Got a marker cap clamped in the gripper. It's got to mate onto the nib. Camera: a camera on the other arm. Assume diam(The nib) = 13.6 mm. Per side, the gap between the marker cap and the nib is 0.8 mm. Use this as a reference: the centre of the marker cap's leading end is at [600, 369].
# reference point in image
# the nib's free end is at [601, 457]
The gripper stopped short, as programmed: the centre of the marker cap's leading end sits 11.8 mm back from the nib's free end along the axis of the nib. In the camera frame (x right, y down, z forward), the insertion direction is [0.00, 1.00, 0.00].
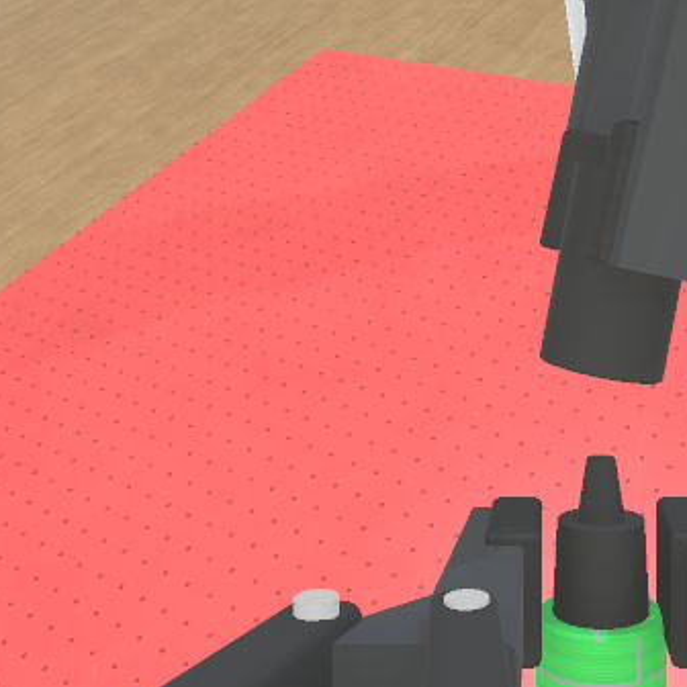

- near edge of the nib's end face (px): [601, 461]
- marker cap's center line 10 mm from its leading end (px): [613, 300]
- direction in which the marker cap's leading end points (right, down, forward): [-0.19, 0.98, 0.01]
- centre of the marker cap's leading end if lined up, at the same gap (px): [601, 373]
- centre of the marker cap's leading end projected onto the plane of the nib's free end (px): [600, 451]
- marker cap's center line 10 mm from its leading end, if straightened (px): [600, 299]

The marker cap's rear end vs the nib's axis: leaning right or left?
right

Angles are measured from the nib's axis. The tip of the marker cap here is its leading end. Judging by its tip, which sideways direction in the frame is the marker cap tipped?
Left

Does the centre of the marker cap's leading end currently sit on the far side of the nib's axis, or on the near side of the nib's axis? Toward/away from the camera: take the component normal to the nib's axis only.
far side

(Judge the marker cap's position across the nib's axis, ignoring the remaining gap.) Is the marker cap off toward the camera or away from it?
away
